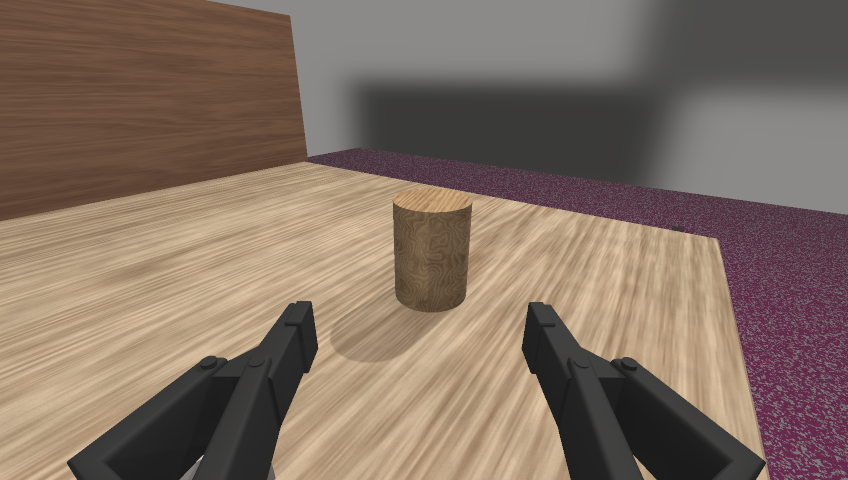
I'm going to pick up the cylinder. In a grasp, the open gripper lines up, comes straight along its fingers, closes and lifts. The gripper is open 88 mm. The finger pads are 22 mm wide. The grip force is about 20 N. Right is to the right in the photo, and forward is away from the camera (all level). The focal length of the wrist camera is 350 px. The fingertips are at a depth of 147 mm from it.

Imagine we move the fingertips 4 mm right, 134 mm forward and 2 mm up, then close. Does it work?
No.

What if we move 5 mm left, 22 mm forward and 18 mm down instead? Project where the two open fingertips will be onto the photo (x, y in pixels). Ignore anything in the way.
(322, 326) and (499, 327)

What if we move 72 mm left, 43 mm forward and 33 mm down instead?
(216, 322) and (371, 323)

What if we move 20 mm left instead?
(268, 324) and (477, 325)

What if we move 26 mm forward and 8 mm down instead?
(332, 306) and (508, 307)

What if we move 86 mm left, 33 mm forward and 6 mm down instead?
(167, 292) and (339, 293)

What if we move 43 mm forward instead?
(338, 274) and (503, 275)

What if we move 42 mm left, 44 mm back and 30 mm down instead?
(164, 478) and (425, 478)

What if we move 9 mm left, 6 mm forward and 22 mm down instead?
(305, 356) and (495, 356)
